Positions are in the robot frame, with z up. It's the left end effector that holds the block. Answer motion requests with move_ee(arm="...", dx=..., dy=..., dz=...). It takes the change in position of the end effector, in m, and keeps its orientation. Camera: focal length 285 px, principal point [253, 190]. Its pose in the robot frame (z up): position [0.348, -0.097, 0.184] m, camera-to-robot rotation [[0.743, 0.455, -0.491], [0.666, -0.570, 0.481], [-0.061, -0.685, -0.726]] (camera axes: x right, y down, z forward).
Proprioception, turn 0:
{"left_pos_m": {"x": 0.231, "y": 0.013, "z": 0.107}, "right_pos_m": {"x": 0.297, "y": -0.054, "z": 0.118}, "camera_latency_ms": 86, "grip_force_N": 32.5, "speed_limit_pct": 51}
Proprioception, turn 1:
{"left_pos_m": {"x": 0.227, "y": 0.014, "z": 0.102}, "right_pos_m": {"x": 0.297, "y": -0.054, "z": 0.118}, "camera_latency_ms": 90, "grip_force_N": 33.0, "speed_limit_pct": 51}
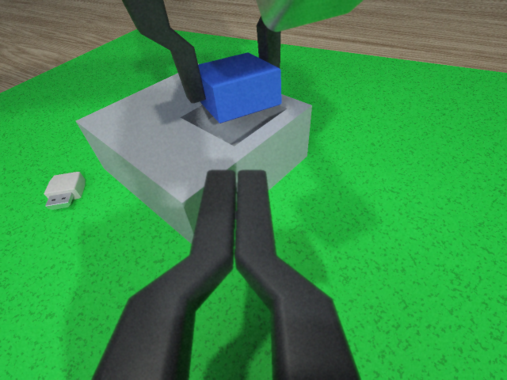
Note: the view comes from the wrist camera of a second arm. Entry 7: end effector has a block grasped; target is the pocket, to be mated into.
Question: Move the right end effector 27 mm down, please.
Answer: move_ee(arm="right", dx=0.000, dy=0.000, dz=-0.027)

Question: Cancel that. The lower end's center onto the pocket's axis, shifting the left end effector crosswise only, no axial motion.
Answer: move_ee(arm="left", dx=0.002, dy=-0.006, dz=0.000)
